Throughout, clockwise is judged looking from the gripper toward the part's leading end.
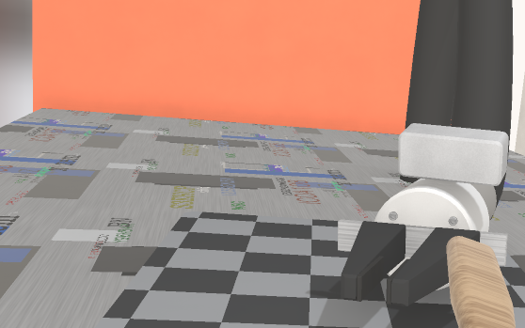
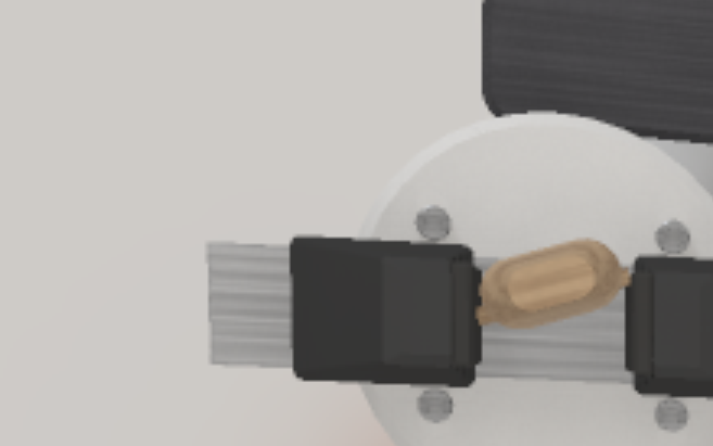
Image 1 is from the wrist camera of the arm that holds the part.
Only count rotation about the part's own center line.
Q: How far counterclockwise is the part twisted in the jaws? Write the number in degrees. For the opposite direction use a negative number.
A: -18
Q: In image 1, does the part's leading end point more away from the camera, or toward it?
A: away
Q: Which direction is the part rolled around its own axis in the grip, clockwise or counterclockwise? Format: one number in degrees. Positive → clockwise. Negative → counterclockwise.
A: 18
